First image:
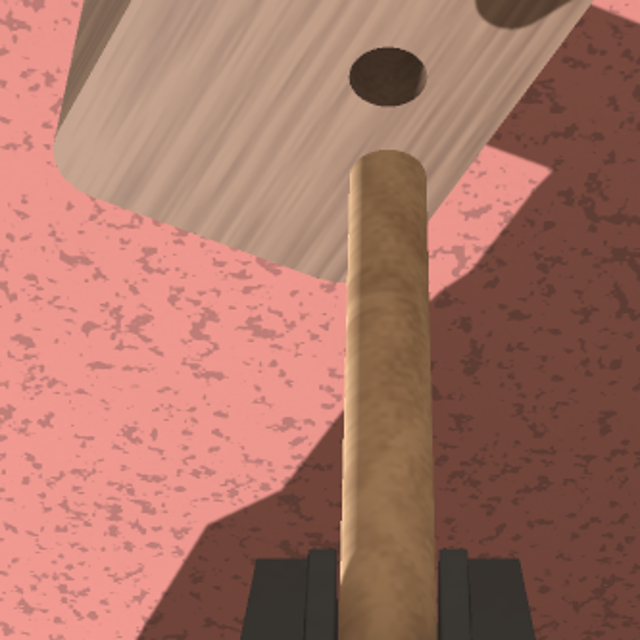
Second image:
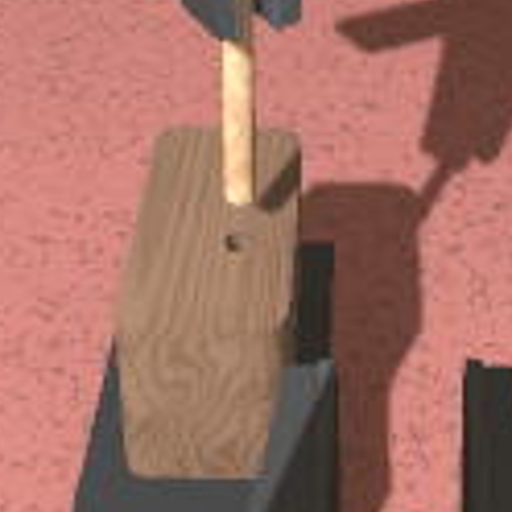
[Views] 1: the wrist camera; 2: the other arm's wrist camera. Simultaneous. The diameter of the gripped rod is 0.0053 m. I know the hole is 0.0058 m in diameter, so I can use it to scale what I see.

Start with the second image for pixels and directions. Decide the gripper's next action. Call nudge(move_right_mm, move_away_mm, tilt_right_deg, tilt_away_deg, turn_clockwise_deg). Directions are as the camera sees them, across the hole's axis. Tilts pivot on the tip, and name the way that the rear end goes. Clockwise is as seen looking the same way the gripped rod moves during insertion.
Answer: nudge(0.0, 0.0, 0, 0, 0)
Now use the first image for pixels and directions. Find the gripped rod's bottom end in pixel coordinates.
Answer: (387, 177)
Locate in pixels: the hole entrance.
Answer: (388, 77)
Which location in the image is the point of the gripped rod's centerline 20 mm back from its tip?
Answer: (387, 407)
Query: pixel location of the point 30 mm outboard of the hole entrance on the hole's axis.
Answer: (388, 399)
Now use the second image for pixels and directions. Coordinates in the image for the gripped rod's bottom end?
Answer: (240, 194)
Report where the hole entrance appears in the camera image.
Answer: (240, 241)
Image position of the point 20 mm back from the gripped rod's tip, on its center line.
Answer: (239, 100)
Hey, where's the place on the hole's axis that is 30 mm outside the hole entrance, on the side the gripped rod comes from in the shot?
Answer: (239, 104)
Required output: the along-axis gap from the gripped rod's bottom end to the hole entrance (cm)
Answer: 1.07
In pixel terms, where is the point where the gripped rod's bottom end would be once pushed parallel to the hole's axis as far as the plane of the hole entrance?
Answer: (240, 241)
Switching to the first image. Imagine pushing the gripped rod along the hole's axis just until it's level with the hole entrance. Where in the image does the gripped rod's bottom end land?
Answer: (387, 76)
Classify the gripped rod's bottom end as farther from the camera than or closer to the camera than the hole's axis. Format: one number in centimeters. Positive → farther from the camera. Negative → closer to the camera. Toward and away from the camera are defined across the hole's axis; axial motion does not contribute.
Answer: 0.00
